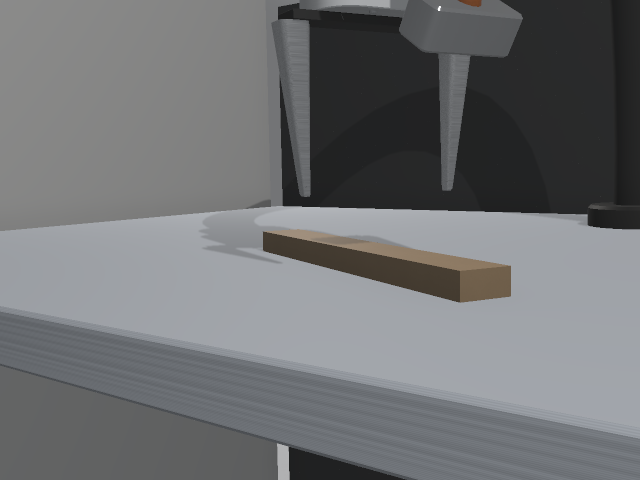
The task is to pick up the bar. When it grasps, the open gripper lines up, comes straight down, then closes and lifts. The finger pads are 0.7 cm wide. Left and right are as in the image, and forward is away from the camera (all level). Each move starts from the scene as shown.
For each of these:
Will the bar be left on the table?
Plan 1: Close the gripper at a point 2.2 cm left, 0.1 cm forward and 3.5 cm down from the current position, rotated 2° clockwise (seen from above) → No.
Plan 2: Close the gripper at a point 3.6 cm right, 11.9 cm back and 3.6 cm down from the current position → No.
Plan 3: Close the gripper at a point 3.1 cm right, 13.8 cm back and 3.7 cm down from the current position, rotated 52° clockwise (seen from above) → Yes.
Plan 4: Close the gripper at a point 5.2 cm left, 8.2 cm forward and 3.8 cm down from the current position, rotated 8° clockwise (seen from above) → No.
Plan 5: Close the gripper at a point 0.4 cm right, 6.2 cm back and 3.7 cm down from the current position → No.
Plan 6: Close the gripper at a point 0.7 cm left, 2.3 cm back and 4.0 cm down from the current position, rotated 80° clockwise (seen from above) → Yes.
